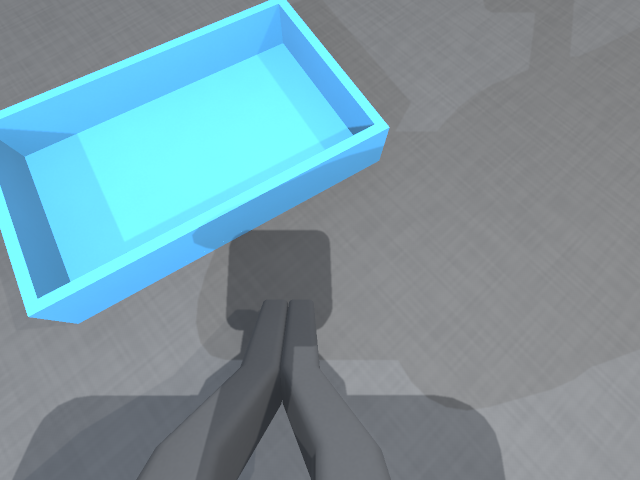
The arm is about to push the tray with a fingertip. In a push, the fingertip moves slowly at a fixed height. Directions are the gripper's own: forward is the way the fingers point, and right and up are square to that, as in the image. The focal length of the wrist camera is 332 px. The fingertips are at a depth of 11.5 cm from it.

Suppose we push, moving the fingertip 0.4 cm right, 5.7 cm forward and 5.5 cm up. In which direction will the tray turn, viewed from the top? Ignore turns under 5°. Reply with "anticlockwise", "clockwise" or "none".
anticlockwise
